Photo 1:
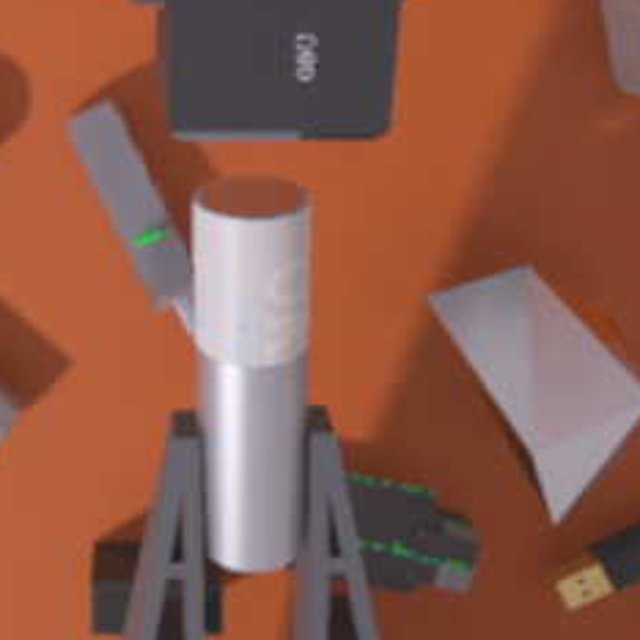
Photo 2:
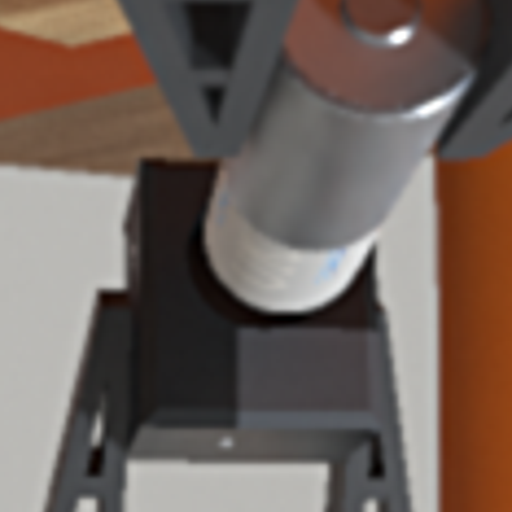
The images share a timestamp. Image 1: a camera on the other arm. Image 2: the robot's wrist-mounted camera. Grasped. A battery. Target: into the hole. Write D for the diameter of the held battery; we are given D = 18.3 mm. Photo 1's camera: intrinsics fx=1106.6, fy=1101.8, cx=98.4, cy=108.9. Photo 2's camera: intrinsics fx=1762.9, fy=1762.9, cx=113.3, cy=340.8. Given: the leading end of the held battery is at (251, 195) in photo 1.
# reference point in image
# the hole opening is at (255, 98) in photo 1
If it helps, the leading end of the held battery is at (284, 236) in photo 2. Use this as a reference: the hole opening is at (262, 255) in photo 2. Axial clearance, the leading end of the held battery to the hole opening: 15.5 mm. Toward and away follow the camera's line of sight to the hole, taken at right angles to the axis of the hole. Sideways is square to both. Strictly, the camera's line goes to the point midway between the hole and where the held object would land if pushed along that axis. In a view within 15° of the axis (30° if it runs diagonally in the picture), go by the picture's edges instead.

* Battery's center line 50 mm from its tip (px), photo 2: (350, 78)
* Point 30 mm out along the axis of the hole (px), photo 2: (302, 181)
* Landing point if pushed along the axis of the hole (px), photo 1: (255, 101)
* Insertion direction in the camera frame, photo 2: [-0.07, 0.22, 0.97]
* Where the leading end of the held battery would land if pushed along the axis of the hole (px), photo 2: (264, 270)
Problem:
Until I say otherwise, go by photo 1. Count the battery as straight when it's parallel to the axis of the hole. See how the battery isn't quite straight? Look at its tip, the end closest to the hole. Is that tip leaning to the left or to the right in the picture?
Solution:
Left
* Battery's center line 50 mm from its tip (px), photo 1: (251, 464)
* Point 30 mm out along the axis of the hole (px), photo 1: (247, 273)
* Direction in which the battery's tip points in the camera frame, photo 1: [-0.04, -0.95, -0.31]
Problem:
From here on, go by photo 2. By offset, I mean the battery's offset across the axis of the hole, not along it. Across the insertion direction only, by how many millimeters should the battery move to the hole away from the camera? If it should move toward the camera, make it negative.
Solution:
+1.6 mm
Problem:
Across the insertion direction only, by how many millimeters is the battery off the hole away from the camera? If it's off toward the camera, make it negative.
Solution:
-1.6 mm
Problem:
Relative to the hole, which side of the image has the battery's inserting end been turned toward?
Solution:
Right
